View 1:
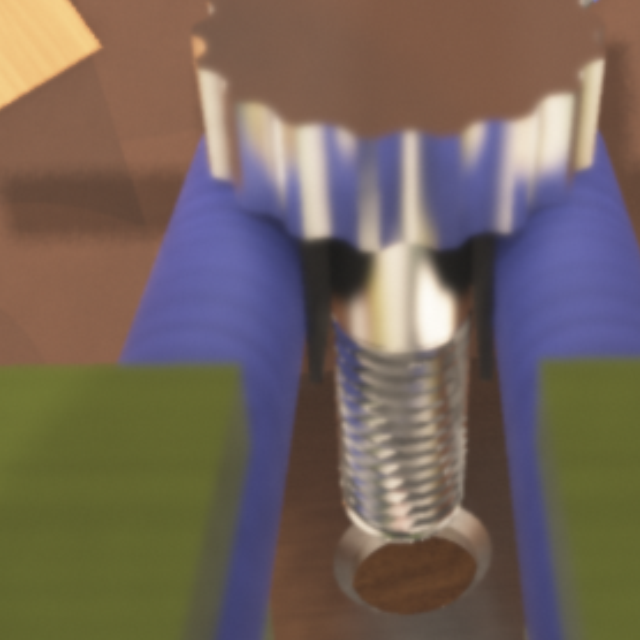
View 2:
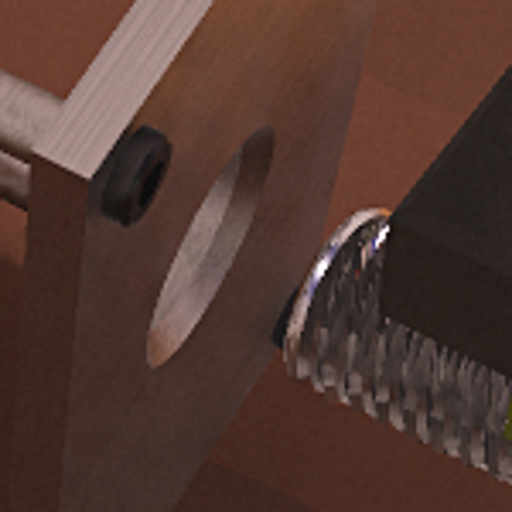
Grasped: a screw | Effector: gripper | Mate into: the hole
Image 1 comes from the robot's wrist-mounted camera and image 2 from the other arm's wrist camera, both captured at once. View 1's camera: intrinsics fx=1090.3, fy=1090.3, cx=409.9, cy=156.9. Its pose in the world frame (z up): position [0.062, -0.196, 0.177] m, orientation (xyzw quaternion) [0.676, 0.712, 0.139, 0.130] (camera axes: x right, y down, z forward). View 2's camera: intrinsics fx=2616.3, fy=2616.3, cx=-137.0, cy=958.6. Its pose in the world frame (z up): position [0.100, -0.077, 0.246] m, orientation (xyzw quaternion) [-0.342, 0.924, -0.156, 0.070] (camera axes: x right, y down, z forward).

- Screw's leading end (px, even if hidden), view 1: (402, 493)
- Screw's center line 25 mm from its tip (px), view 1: (401, 354)
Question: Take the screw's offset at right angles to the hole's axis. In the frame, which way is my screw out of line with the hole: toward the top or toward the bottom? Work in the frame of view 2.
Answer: top
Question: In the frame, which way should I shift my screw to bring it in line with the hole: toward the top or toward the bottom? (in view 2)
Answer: bottom
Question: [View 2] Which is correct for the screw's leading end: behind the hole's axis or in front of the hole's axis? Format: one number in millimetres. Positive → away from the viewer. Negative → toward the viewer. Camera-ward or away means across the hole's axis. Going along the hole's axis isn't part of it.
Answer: -1.4
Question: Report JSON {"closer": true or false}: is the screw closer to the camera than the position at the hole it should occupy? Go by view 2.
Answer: {"closer": true}
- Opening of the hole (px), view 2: (210, 247)
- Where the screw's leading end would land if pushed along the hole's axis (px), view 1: (411, 562)
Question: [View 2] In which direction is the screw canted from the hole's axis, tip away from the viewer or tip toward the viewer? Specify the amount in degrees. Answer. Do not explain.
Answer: Away, 14 degrees
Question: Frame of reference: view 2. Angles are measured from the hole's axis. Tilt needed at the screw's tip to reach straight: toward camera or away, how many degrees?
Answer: Toward, 14°
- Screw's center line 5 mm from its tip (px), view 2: (388, 319)
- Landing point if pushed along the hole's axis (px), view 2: (213, 235)
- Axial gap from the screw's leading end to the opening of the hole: 11.4 mm
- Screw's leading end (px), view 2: (335, 296)
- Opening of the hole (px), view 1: (412, 553)
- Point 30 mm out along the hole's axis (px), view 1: (386, 363)
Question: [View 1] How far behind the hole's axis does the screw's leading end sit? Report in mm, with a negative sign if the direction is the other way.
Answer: -1.7
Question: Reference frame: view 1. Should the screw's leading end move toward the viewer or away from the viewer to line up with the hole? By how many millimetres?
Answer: Away, 1.7 mm
